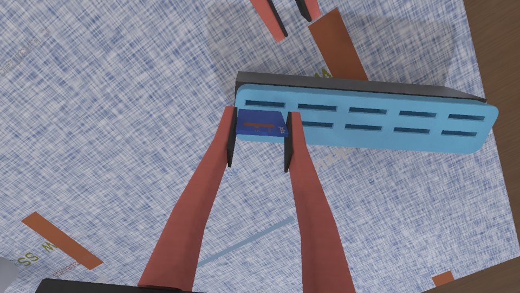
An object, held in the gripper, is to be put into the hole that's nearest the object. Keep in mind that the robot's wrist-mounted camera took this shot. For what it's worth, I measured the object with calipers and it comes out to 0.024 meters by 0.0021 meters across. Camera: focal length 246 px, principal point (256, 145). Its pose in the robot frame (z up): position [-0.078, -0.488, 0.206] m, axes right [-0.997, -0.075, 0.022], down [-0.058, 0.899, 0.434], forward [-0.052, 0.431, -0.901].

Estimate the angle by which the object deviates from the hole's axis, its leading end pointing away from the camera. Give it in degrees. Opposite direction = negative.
0
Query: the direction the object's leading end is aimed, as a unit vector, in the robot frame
[0.00, 0.00, -1.00]
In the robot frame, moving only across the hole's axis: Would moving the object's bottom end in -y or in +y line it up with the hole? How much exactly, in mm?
0.2 mm -y
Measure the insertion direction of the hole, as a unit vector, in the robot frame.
[0.00, 0.00, -1.00]
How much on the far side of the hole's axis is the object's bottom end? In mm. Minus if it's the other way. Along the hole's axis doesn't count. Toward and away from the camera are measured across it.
-0.7
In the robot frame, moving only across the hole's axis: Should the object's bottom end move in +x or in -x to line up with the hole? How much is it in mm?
4.0 mm -x
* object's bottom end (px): (259, 111)
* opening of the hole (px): (265, 103)
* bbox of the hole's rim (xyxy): [245, 100, 284, 107]
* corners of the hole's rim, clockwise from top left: (245, 100), (284, 103), (284, 107), (245, 104)
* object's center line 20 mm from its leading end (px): (261, 124)
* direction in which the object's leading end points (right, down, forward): [-0.02, -0.43, 0.90]
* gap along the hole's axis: 16.0 mm
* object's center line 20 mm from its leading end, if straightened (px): (261, 124)
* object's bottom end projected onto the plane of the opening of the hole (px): (258, 103)
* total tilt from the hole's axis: 0°
